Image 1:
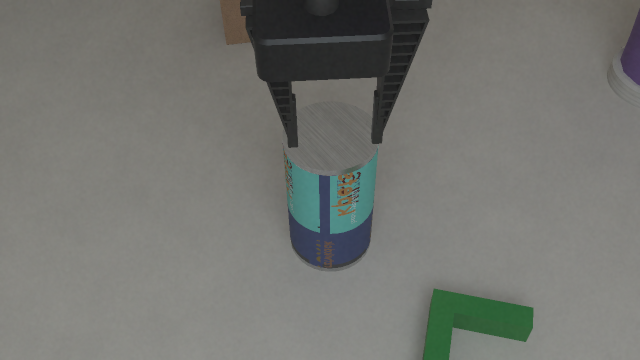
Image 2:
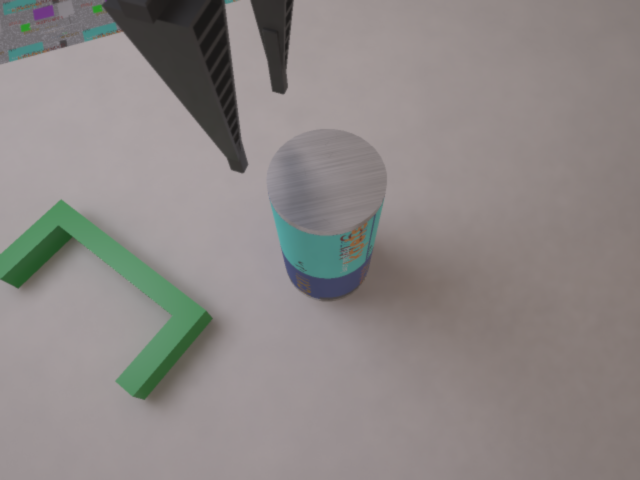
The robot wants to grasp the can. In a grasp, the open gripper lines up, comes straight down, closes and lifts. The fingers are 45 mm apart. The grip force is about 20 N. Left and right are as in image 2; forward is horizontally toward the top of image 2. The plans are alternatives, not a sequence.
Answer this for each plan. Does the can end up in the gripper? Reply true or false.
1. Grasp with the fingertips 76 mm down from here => false
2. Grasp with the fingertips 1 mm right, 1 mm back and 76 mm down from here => false
